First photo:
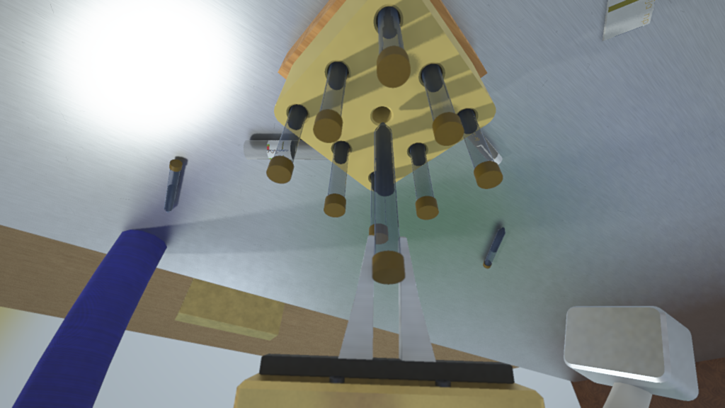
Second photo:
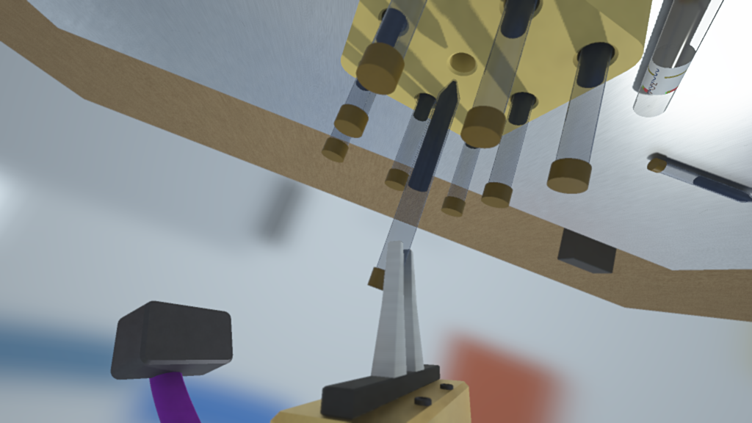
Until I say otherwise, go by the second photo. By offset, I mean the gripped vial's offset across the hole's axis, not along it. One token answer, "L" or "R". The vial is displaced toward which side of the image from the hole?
L
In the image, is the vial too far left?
Yes
